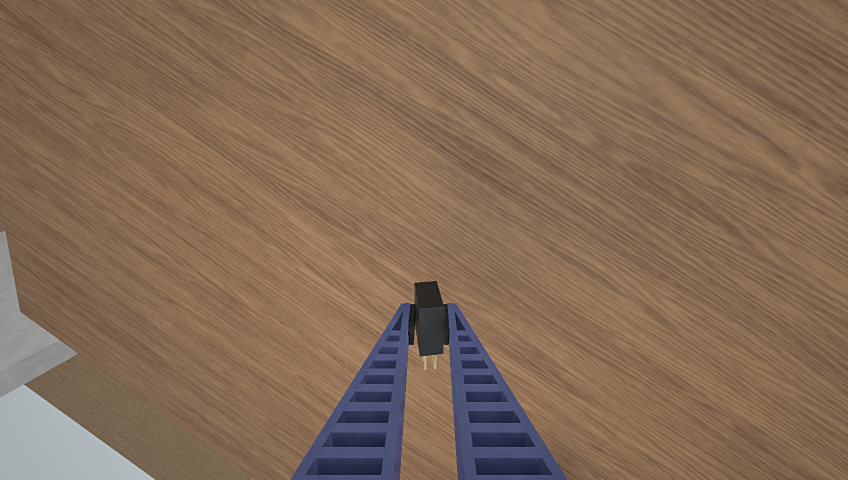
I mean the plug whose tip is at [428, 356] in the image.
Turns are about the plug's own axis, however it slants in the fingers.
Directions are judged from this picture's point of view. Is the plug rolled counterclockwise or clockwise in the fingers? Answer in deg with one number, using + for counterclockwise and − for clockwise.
8
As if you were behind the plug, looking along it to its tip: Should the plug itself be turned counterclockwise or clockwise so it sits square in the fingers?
Clockwise
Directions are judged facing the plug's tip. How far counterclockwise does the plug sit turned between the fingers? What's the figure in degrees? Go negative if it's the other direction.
-8
